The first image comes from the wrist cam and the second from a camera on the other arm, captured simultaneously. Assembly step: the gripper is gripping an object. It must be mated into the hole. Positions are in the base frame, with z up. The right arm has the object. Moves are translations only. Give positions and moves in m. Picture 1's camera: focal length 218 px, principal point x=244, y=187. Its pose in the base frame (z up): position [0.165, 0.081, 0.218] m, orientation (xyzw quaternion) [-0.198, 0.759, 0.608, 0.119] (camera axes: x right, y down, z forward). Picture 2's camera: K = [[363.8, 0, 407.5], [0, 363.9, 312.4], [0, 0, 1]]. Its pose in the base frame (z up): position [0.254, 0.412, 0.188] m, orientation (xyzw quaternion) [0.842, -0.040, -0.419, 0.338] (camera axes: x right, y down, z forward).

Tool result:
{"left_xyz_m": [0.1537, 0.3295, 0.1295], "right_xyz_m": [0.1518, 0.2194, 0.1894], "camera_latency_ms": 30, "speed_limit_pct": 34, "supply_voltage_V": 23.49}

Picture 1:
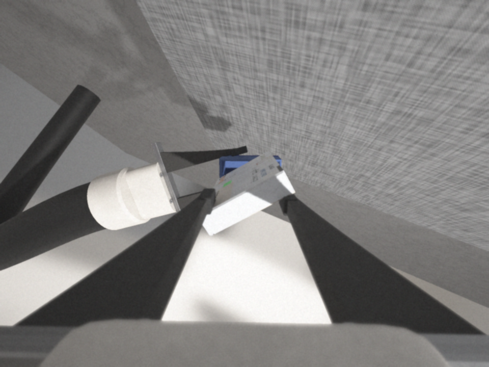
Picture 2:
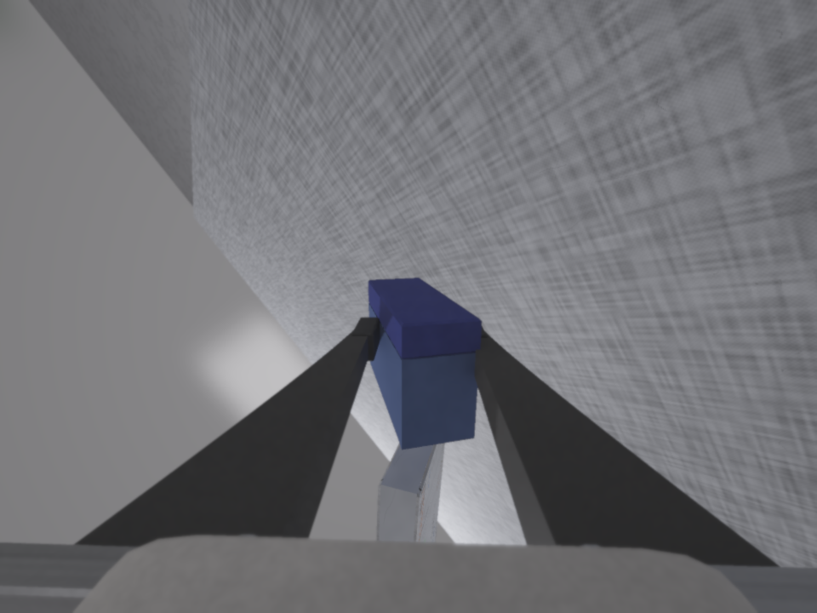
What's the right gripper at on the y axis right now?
0.2194

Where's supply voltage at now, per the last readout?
23.49 V

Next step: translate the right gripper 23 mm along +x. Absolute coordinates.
[0.1748, 0.2194, 0.1894]
